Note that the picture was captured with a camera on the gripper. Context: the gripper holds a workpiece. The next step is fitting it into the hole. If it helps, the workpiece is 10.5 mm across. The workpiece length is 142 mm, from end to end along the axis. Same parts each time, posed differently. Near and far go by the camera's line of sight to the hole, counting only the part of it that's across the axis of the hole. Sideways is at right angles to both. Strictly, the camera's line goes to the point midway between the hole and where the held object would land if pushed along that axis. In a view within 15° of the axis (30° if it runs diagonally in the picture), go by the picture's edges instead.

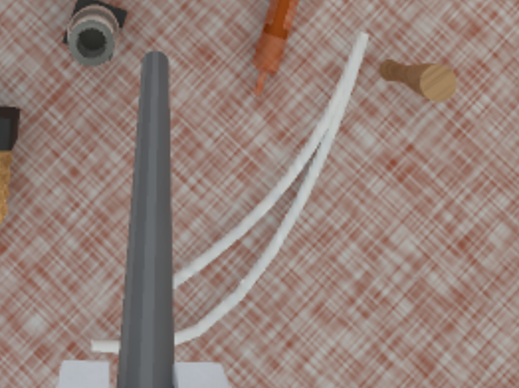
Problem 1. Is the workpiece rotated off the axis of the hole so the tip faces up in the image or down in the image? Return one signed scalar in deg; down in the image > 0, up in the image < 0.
-22
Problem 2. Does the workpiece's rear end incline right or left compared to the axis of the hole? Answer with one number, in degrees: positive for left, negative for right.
6
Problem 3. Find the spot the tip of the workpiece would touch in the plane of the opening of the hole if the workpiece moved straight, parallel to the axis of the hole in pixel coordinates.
(154, 61)

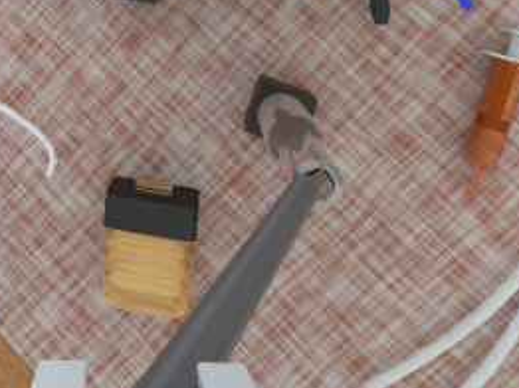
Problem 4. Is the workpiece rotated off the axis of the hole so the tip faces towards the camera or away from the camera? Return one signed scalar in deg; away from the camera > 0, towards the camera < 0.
11
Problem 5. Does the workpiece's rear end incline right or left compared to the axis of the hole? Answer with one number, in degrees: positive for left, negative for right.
17
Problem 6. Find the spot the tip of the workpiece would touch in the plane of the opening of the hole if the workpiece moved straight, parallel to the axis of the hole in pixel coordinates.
(303, 187)

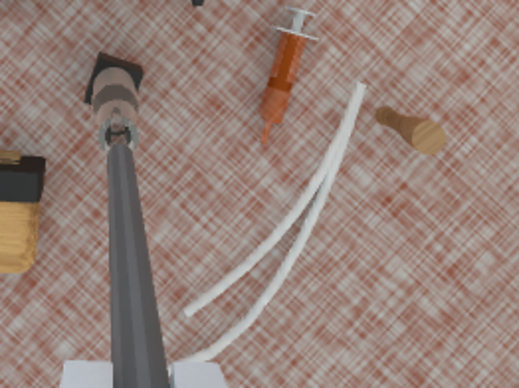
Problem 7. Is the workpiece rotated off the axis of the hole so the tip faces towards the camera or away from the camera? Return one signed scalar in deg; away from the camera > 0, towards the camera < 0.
0
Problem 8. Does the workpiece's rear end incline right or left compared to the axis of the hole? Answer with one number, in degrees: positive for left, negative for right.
0
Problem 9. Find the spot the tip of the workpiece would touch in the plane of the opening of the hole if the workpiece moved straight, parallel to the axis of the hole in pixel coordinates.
(118, 136)

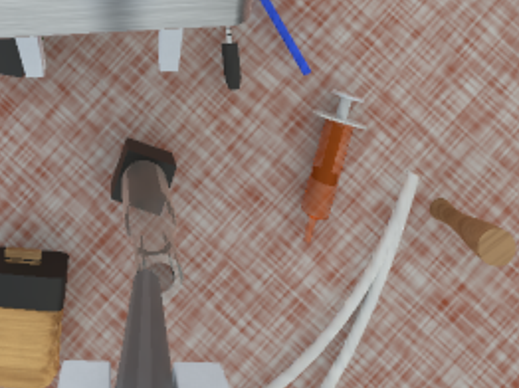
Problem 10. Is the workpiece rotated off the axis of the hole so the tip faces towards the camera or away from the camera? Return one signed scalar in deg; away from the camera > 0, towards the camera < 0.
22
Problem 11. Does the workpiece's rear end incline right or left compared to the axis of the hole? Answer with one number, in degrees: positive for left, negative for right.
1
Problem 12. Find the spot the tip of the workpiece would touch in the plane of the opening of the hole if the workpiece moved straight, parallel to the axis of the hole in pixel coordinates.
(145, 275)
